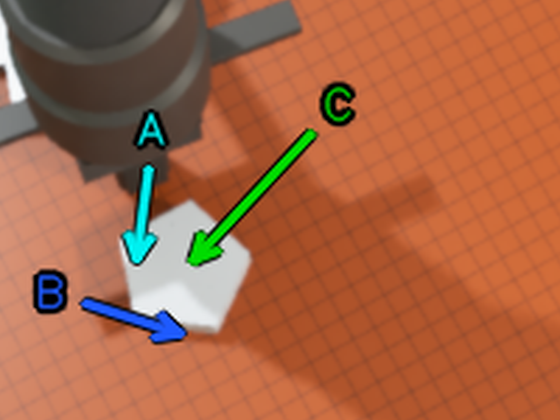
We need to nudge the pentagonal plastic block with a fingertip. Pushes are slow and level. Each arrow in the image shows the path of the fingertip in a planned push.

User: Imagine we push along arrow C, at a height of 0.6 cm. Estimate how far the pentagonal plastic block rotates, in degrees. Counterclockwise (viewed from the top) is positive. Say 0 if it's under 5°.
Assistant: 0
